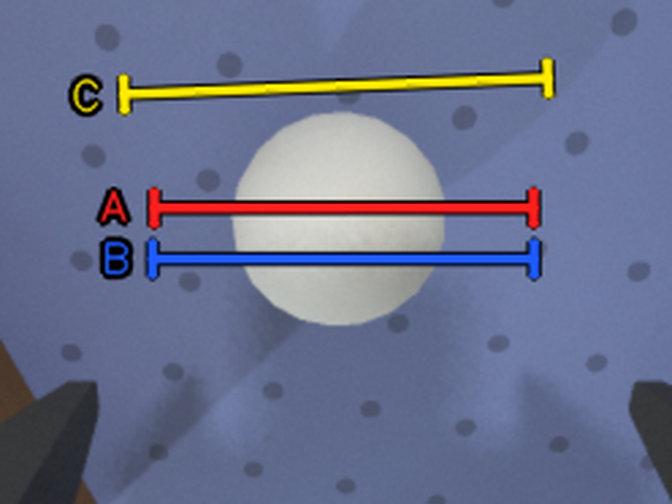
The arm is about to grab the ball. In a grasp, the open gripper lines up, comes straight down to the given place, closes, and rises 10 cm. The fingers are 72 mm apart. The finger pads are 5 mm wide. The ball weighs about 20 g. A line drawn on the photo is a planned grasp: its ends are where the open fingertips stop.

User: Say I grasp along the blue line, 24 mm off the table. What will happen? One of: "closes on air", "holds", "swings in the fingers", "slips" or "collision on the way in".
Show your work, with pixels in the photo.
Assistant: Open fingertips: [152, 258] and [534, 258]
Way in: clear.
The fingers overlap it by 15 mm from their tips.
Width at the pads: 36 mm
Once gripped, the pads press on it about 15° from head-on.
Weight: about 20 g
Center of mass: [338, 220], 6 mm horizontally from the middle of where it's gripped
The pads can hold that.
Answer: holds
